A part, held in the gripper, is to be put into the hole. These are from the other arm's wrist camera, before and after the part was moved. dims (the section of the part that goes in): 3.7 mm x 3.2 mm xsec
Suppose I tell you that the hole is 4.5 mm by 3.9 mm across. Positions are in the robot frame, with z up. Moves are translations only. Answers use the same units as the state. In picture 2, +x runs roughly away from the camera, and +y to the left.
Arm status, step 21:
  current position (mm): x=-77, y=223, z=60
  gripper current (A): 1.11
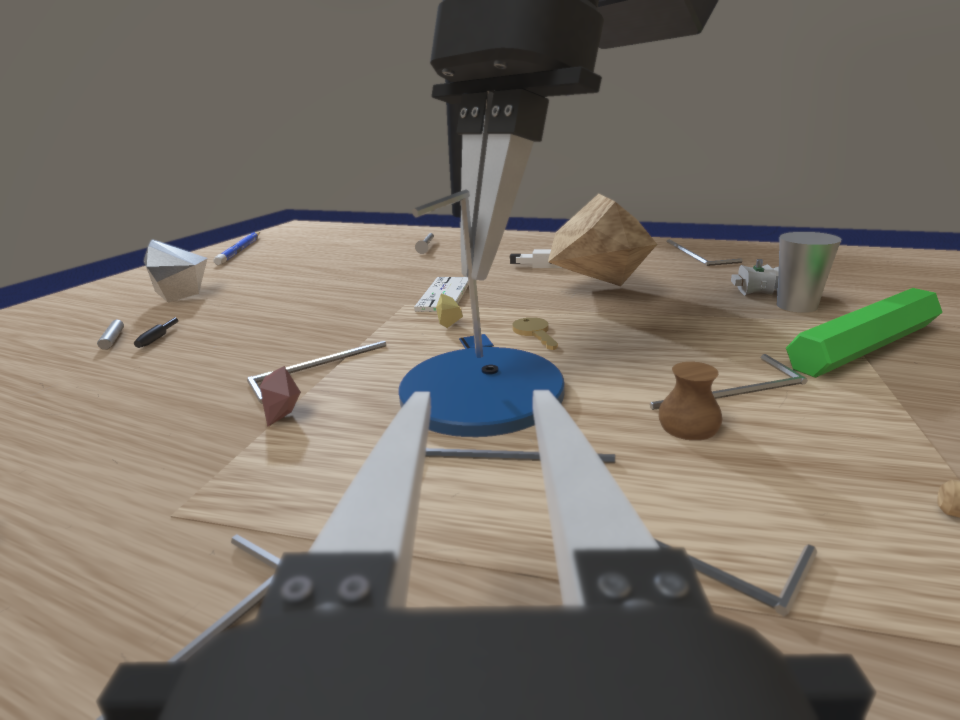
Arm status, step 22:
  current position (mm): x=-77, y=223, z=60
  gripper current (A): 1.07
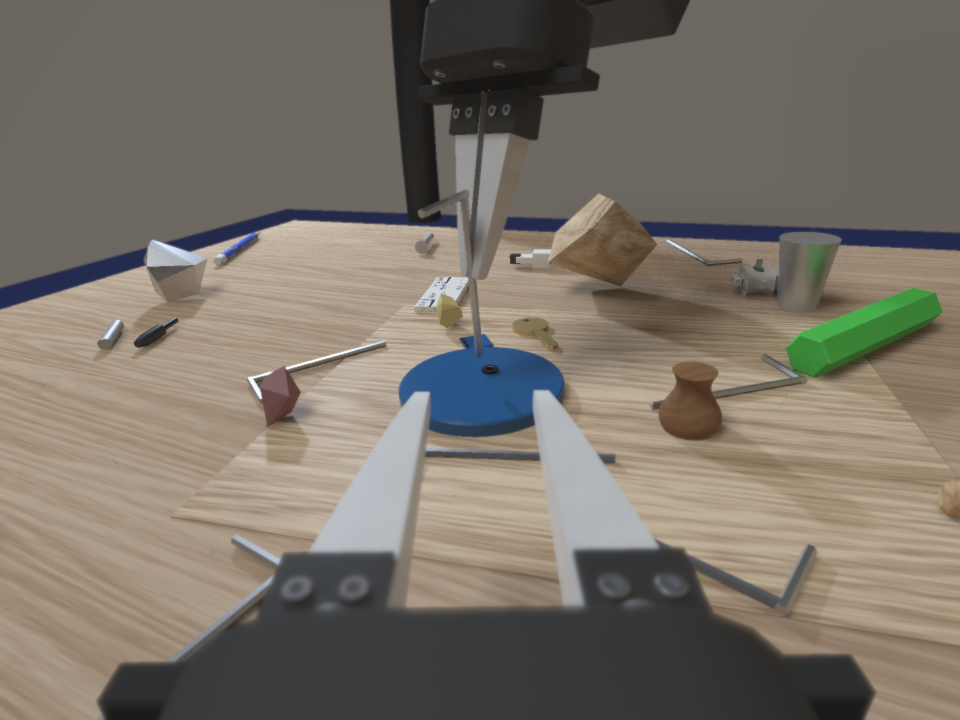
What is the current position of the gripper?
x=-77, y=223, z=60
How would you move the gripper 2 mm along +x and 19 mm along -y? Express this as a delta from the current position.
x=2, y=-19, z=0
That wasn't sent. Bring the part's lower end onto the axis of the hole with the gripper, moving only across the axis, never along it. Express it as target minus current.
x=8, y=-4, z=0
